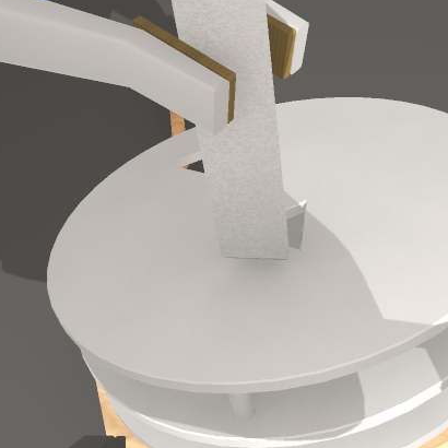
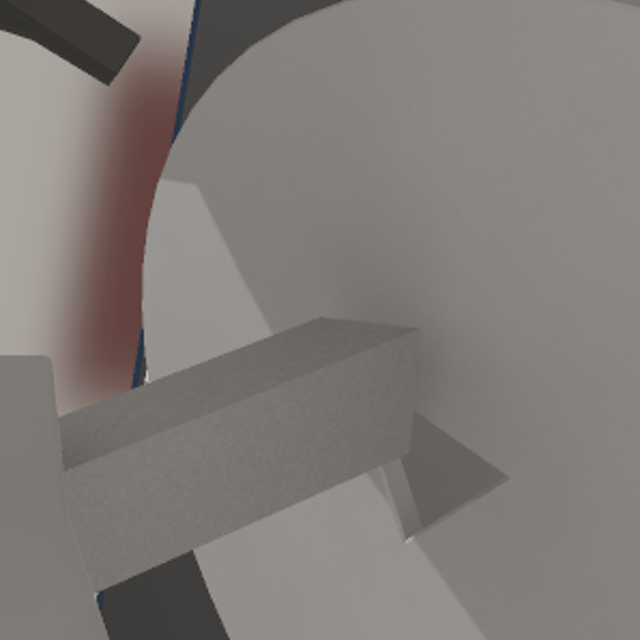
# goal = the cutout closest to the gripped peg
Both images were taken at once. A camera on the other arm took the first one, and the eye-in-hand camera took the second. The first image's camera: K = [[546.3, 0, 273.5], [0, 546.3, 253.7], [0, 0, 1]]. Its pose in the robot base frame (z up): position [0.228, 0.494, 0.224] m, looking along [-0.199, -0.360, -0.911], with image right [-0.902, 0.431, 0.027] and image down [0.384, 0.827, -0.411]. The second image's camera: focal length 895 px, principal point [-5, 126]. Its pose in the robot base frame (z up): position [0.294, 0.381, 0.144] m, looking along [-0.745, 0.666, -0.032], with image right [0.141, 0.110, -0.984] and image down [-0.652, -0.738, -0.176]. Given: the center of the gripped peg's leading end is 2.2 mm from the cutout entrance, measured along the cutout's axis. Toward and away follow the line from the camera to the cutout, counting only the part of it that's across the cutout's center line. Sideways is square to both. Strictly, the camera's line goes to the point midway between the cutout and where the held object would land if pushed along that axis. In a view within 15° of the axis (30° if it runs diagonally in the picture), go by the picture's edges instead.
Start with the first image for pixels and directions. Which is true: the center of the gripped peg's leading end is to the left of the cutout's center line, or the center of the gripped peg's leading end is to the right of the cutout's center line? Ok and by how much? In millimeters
7.3 mm left
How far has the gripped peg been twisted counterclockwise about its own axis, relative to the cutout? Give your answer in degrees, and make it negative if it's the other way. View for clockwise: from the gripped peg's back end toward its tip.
28
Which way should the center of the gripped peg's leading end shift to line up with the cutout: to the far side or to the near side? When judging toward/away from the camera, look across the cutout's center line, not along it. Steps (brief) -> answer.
The first image: tip at [259, 249], cutout at [280, 225]
The second image: tip at [388, 362], cutout at [413, 459]
Let g be the gap along the axis, d the offset away from the first image's camera, and s the offset to the right in the first image
s ≈ -7.3 mm
In the first image it looks -4.9 mm out along the axis: 0.82 g + 0.57 d + 0.02 s = -4.9
In the second image it looks -10.5 mm across the axis (down is positive): 0.99 d - 0.14 s = -10.5
Solving: g = 2.3 mm, d = -11.6 mm
=> Far side
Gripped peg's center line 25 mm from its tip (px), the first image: [248, 167]
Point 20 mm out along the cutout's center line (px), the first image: [266, 166]
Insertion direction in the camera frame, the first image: [0.19, 0.77, 0.61]
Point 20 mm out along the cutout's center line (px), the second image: [285, 520]
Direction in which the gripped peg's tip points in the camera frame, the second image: [0.93, -0.26, 0.27]
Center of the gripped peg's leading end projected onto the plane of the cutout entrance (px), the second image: [402, 356]
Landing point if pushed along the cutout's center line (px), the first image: [261, 255]
